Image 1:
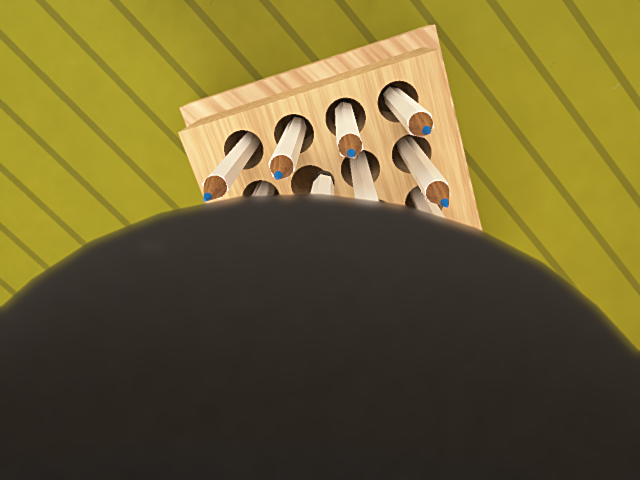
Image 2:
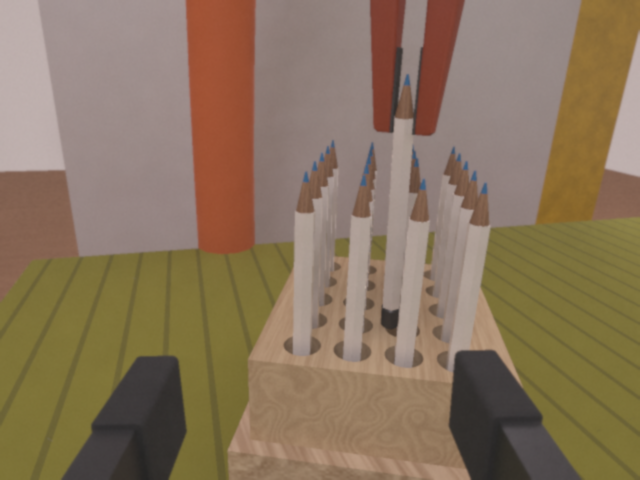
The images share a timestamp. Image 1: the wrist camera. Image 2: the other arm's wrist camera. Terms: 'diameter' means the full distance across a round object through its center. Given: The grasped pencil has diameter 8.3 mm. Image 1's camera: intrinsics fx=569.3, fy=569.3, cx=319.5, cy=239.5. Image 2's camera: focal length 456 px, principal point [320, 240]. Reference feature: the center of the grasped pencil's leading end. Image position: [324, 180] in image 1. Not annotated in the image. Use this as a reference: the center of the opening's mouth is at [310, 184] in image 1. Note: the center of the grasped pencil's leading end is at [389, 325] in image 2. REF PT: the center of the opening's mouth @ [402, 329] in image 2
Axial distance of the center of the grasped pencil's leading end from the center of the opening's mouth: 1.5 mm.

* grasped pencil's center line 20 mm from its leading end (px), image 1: [323, 187]
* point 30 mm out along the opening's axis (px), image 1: [307, 204]
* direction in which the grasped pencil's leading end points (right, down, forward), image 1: [0.02, -0.24, 0.97]
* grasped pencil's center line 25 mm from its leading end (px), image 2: [392, 278]
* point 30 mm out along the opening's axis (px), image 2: [409, 269]
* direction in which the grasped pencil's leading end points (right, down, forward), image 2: [0.01, 0.90, 0.43]
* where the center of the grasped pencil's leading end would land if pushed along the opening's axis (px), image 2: [389, 328]
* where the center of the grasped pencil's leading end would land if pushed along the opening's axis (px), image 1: [324, 179]

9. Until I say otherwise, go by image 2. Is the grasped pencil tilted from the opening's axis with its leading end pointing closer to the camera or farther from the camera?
farther

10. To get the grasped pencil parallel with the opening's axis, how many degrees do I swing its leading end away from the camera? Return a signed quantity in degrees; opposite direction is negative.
-6

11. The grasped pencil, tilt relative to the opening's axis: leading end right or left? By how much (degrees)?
1° right
